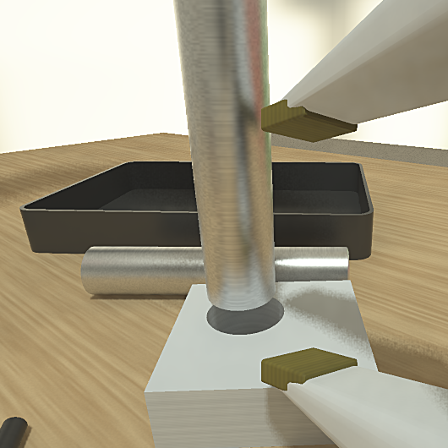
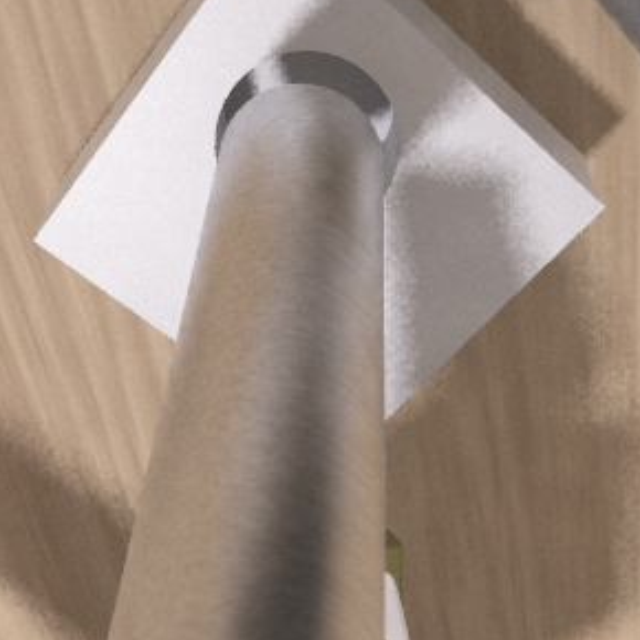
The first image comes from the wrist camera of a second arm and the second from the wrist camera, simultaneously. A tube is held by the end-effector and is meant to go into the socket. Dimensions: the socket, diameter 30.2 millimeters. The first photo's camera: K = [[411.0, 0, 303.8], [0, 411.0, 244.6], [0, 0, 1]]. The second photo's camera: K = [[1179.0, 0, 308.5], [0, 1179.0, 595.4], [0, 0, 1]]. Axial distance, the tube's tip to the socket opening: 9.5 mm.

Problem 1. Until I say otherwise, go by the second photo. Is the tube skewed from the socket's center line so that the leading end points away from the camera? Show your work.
If it were straight, the tube would be seen about 21° from end-on
It's seen about 24° from end-on
Its back end leans 24 - 21 = 3° away from the camera, so its leading end points toward the camera
Answer: no
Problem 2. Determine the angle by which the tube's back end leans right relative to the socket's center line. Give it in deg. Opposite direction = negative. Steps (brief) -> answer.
Leading end at (301, 167)
50 mm back along its center line: (282, 340)
If it were straight, that would be at (293, 320)
The difference has a component of 11.1 px left
At about 7.97 px/mm, that's 11.1 / 7.97 = 1.4 mm
Its back end leans asin(1.4 / 50) = 2° that way, so its leading end points right
Answer: -2
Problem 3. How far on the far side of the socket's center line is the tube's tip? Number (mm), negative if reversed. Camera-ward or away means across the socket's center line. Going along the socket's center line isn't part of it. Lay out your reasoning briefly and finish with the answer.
The second photo: leading end at (301, 167), socket at (307, 148)
The first photo: leading end at (241, 291), socket at (245, 312)
Let g be the gap along the axis, d the offset away from the second photo's camera, and s the offset to the right in the second photo
s ≈ -0.8 mm
In the second photo it looks 2.8 mm out along the axis: 0.35 g + 0.94 d + 0.01 s = 2.8
In the first photo it looks 8.2 mm out along the axis: 0.85 g - 0.45 d + 0.26 s = 8.2
Solving: g = 9.6 mm, d = -0.6 mm
Answer: -0.6
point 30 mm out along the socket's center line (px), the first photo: (240, 241)
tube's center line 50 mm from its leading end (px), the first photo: (232, 162)
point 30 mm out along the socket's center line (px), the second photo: (304, 225)
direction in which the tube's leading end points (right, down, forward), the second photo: [0.04, -0.70, 0.72]
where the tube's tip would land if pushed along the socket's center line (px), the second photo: (302, 144)
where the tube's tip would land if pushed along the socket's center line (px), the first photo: (243, 312)
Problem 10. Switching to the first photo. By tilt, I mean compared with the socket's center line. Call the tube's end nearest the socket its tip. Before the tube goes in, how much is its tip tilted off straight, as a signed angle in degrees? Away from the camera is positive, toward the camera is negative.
+4°
